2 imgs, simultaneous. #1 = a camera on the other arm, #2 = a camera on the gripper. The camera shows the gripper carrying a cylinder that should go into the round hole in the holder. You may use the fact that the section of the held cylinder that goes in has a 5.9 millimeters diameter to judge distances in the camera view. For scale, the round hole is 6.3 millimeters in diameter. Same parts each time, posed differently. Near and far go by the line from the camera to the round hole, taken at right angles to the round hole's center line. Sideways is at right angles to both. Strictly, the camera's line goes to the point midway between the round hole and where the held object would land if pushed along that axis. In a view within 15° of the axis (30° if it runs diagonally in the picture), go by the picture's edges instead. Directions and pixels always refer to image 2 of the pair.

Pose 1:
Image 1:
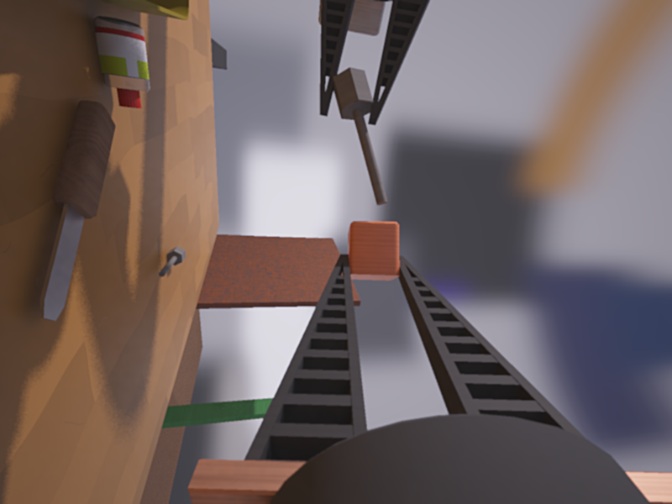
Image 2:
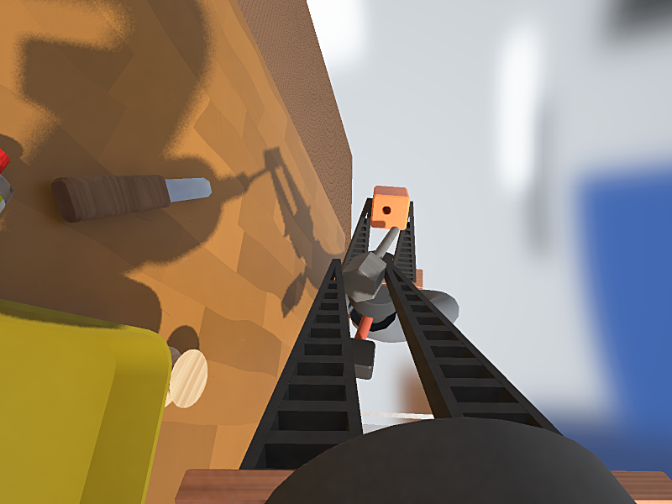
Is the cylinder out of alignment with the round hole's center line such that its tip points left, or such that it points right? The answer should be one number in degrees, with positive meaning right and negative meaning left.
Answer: 16
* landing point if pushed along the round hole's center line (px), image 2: [394, 224]
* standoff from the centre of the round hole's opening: 10.9 mm

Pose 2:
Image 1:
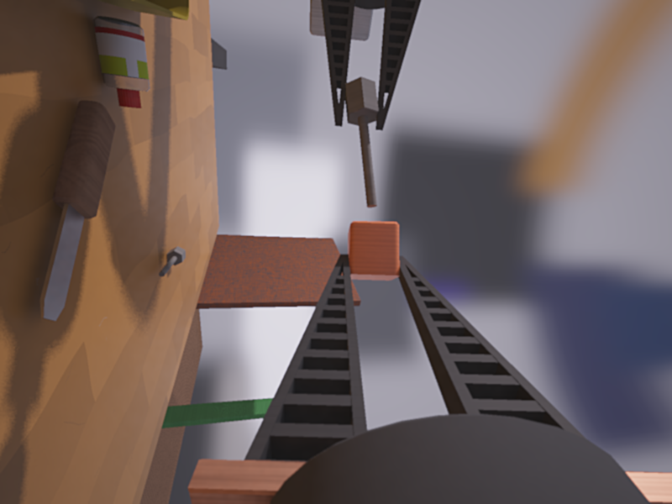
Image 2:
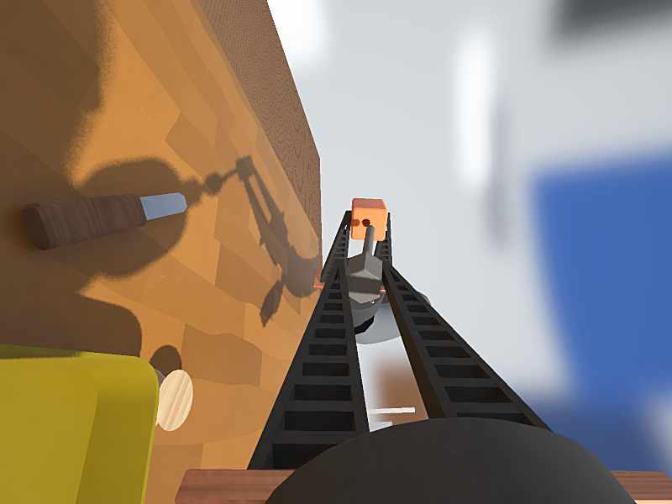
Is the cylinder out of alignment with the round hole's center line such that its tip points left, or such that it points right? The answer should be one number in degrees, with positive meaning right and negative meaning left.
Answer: 7
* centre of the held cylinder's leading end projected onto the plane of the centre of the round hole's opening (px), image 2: [369, 222]
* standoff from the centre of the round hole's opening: 12.6 mm

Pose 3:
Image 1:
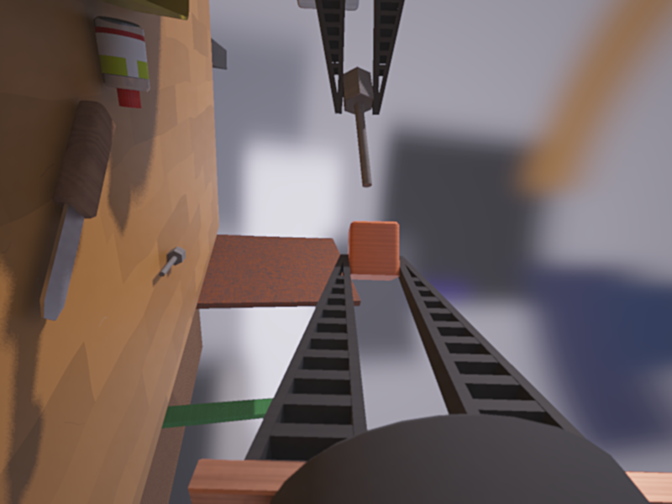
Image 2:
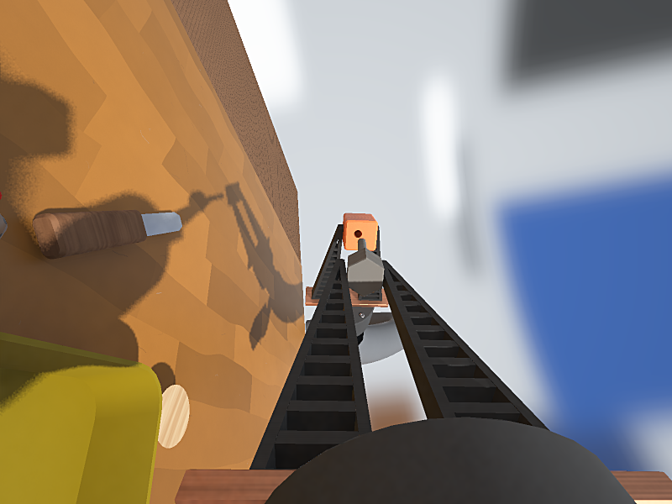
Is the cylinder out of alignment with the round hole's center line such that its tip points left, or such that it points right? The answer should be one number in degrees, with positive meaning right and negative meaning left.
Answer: 4
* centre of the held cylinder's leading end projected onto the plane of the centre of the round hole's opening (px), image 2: [357, 232]
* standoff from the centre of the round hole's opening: 25.6 mm

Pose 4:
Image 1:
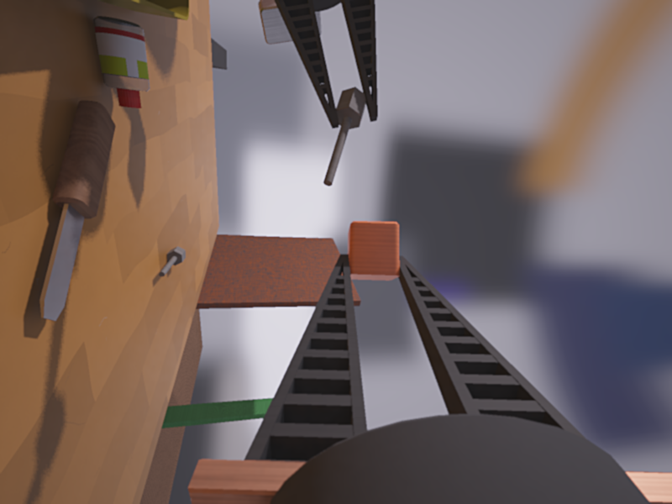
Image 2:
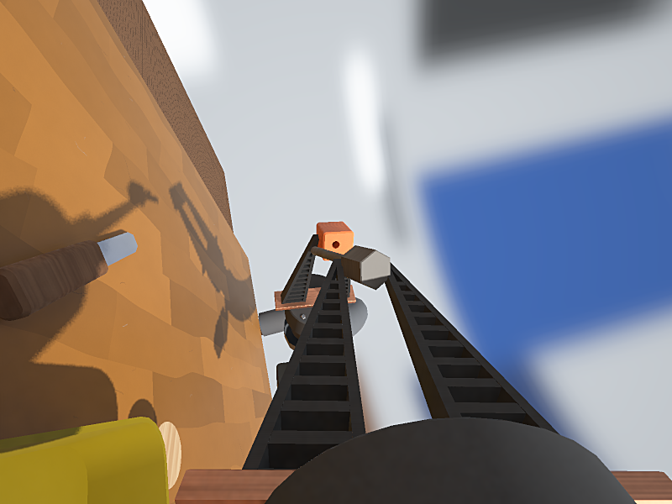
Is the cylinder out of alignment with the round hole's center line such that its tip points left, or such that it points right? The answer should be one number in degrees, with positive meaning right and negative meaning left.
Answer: -13
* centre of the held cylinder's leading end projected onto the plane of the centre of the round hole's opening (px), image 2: [307, 236]
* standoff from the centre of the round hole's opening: 29.0 mm

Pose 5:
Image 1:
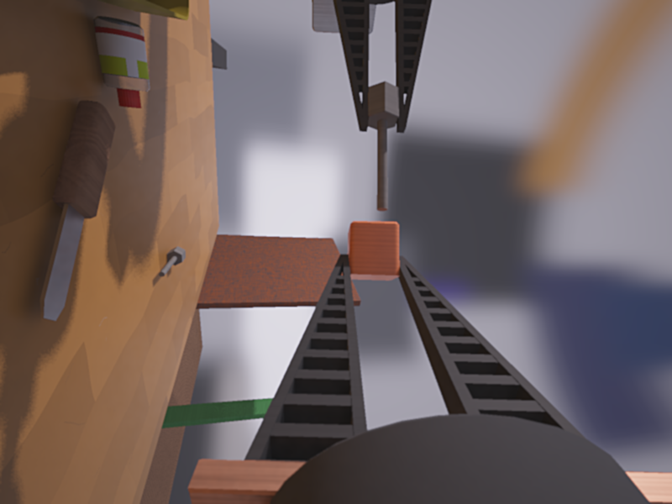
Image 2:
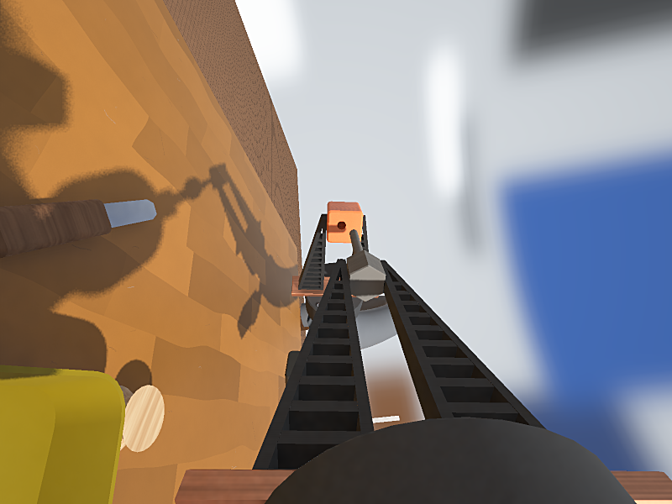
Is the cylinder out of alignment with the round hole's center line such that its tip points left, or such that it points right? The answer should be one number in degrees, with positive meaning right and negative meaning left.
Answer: 0
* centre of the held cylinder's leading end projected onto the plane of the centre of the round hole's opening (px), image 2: [352, 228]
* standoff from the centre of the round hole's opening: 10.1 mm

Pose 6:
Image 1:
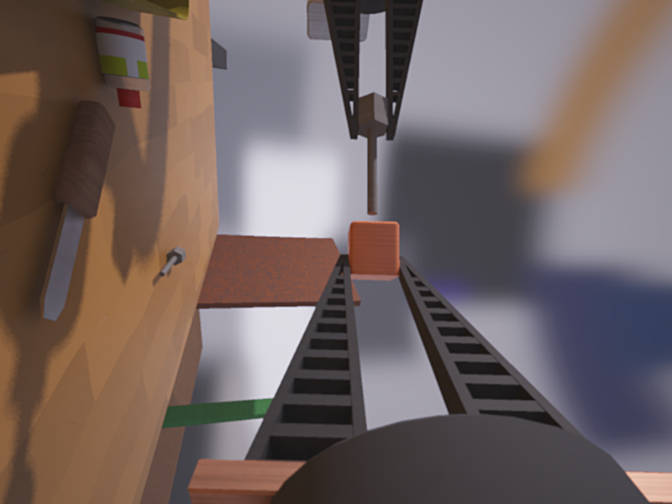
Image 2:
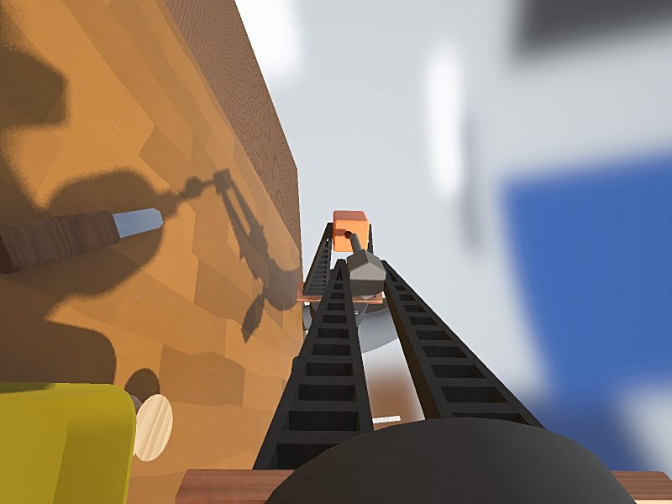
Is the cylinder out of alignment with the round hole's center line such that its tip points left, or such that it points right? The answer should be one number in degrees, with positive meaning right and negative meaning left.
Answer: -1
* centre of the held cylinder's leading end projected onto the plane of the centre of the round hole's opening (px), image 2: [352, 232]
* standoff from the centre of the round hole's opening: 8.8 mm
